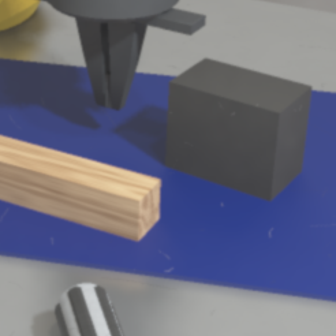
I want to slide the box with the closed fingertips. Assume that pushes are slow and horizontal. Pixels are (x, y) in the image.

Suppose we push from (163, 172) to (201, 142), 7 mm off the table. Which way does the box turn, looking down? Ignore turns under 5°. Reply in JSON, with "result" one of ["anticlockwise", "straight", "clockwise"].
{"result": "clockwise"}
